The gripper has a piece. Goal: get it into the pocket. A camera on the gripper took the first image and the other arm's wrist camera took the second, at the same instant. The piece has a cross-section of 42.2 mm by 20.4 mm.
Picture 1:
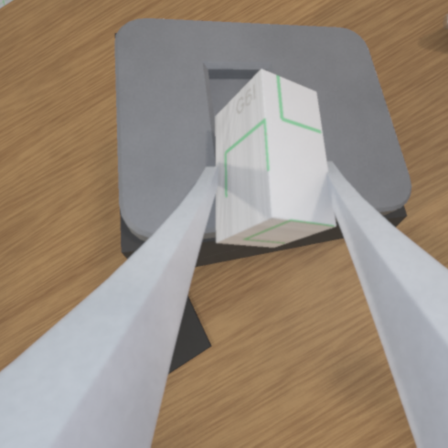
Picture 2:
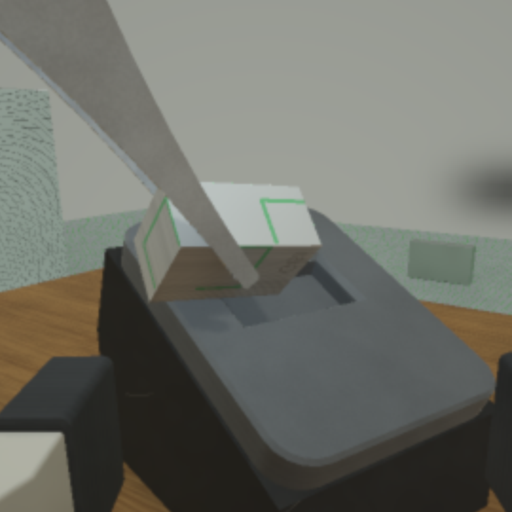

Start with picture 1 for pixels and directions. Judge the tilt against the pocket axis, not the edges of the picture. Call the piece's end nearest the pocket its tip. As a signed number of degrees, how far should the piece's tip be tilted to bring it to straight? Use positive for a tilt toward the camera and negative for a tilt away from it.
-11°

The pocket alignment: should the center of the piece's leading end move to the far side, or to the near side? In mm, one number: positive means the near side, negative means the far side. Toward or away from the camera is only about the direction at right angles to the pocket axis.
-27

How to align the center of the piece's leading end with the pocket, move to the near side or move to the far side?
far side

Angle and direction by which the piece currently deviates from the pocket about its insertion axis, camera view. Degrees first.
7° clockwise
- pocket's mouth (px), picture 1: (247, 117)
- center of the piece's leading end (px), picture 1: (243, 180)
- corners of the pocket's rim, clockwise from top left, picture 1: (208, 65), (268, 66), (289, 172), (223, 177)
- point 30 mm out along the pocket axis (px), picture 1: (266, 65)
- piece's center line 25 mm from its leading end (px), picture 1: (291, 148)
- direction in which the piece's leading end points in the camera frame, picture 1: [-0.57, 0.36, 0.74]
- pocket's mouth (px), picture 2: (285, 285)
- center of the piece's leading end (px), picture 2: (208, 269)
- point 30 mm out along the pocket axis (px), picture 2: (313, 205)
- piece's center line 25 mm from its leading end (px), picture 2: (241, 219)
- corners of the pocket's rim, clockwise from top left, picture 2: (207, 273), (317, 255), (359, 296), (246, 322)
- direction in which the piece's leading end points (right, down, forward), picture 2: [-0.43, 0.46, 0.78]
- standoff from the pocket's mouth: 6 mm
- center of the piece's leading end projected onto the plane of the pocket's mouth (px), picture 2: (204, 285)
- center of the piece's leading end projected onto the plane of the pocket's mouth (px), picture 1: (240, 186)

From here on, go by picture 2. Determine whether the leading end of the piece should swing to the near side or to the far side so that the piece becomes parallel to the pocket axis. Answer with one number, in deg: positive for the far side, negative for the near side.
-17
